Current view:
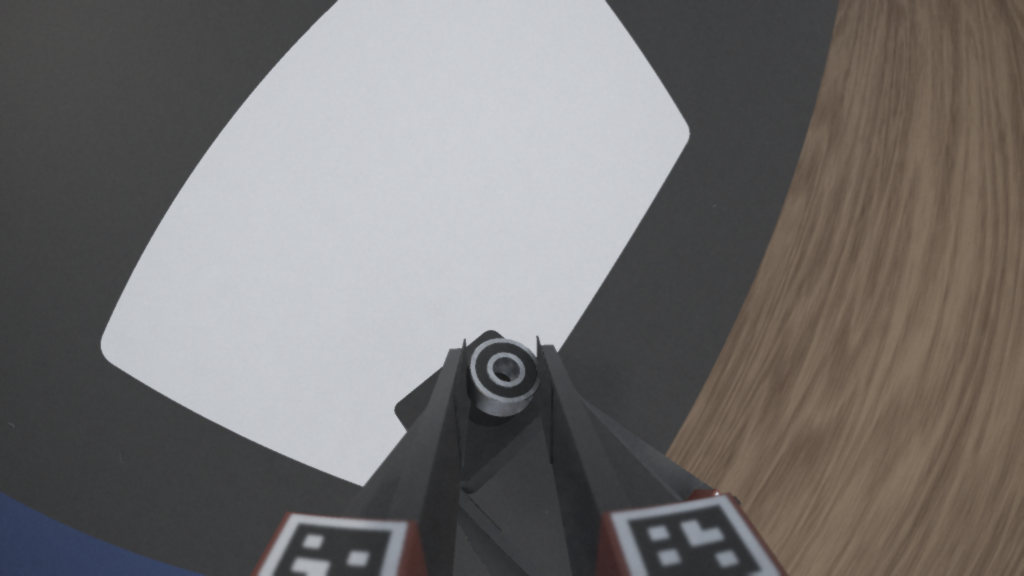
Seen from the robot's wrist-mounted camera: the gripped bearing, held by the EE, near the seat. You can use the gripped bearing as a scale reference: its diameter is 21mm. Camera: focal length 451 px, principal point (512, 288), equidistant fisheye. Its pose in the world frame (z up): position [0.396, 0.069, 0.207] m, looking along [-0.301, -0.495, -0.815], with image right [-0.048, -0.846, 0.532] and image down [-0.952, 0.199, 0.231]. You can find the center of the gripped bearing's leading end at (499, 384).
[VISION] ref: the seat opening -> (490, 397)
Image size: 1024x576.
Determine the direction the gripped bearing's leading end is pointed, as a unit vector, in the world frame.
[-0.80, -0.05, -0.59]
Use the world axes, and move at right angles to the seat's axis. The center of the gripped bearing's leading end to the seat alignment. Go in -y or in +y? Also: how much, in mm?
+y, 1.6 mm
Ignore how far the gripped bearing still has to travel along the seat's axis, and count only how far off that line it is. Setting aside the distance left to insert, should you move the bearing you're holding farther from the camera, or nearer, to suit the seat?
Farther
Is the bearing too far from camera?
No
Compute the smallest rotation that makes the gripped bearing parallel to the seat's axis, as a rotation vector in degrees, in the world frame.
[-9, 8, 11]
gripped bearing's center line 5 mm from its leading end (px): (502, 376)
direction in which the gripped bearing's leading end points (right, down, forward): [-0.24, 0.62, 0.75]
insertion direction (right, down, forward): [0.05, 0.64, 0.77]
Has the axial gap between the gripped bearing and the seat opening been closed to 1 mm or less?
no
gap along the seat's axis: 17.1 mm
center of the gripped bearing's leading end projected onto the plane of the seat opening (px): (502, 407)
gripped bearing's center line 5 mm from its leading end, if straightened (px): (498, 376)
